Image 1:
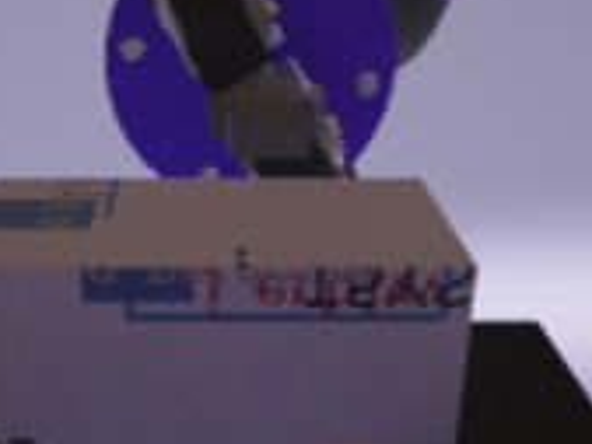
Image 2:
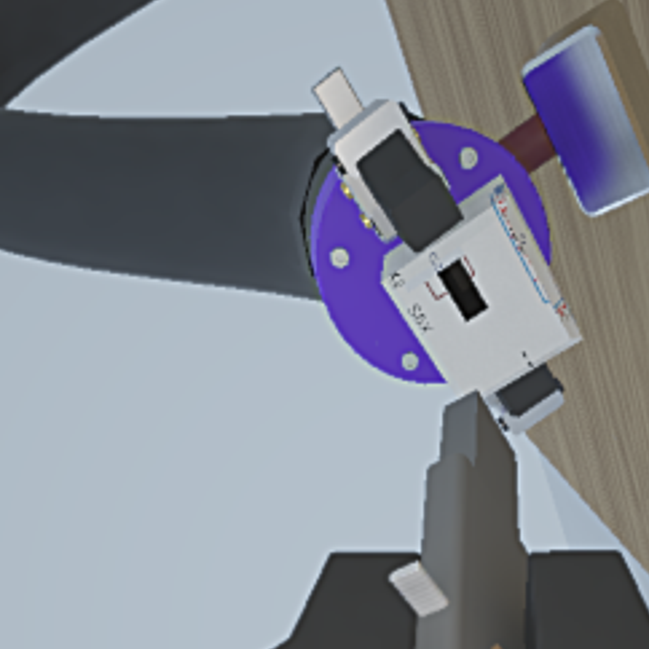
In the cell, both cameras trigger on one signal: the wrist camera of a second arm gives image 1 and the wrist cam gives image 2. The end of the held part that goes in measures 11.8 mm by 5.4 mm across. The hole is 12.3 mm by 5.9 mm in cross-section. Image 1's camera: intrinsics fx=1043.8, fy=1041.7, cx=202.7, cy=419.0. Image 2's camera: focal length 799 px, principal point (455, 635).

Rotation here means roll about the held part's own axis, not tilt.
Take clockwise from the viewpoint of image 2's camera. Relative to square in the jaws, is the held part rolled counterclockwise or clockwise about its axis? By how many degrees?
counterclockwise, 29°
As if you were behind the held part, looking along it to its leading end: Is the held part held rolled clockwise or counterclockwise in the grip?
counterclockwise
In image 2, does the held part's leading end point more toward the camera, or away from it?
away
